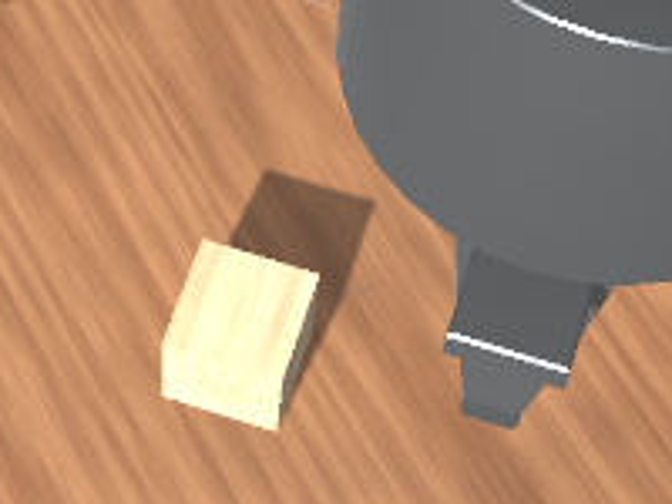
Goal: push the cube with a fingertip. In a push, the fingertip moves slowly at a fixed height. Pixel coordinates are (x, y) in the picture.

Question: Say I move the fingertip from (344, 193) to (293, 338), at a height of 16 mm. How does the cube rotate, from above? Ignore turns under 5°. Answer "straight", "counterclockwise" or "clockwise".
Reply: clockwise
